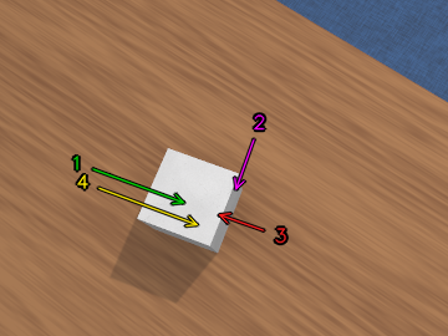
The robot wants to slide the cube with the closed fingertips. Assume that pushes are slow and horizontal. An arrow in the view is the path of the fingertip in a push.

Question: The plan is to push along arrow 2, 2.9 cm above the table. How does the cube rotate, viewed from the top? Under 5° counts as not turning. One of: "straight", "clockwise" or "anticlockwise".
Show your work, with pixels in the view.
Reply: The push goes from (253, 139) to (236, 188).
In the view, it goes mostly down.
The center of mass is at (194, 203).
The push's line passes right of the center of mass.
Pushing down, right of the center of mass, turns it clockwise.
Answer: clockwise
